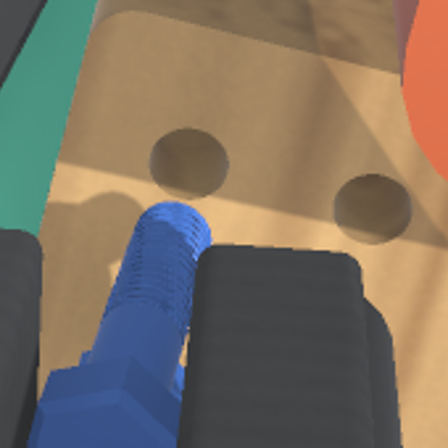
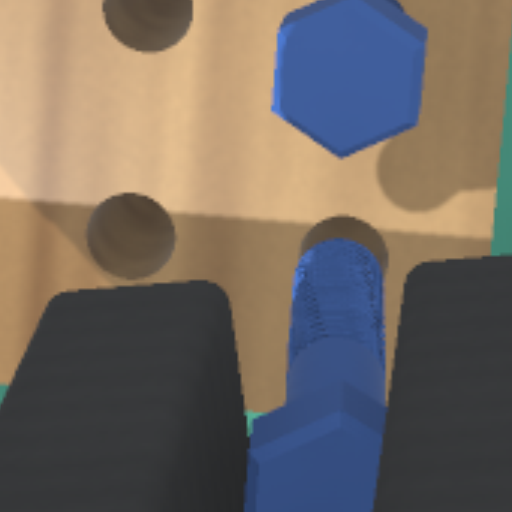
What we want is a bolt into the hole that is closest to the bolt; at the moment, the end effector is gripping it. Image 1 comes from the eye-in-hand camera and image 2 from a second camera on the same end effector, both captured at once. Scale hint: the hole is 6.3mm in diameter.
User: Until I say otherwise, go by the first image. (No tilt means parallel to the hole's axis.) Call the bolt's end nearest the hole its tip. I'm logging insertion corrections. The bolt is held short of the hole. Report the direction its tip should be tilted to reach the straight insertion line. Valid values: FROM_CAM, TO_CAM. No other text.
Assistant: TO_CAM

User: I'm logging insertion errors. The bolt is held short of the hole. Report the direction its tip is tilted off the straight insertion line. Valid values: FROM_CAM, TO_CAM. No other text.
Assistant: FROM_CAM

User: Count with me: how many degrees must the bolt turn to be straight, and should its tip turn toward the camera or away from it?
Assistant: 2.5 degrees, toward the camera.

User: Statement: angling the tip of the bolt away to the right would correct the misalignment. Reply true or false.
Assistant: false

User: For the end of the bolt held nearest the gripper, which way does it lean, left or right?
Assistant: left

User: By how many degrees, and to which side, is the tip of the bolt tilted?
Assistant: 5.2° to the right

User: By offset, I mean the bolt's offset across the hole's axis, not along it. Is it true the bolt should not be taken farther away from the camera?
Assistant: Yes

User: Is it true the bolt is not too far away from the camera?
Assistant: No

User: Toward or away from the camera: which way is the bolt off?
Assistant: Away from the camera
